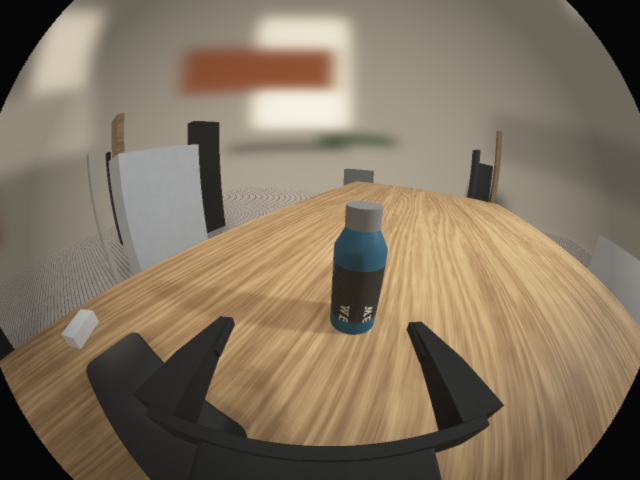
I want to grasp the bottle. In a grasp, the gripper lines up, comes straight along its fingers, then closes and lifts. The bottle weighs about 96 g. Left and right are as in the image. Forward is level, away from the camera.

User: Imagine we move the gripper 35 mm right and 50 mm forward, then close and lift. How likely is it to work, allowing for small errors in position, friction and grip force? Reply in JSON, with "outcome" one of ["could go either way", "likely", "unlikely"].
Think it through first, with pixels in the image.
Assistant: Open fingertips: [298, 279] and [425, 279]
Their height above the table: 54 mm
Way in: clear.
The fingers overlap it by 7 mm from their tips.
They only catch its edge, so the first finger pushes it aside.
Answer: {"outcome": "unlikely"}

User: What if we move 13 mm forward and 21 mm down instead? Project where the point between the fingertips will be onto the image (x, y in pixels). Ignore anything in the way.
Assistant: [320, 336]

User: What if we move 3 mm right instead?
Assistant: [326, 327]

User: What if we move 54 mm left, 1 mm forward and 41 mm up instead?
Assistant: [216, 260]

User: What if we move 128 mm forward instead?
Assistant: [320, 241]

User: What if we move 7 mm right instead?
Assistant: [332, 327]

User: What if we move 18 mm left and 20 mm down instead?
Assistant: [291, 348]
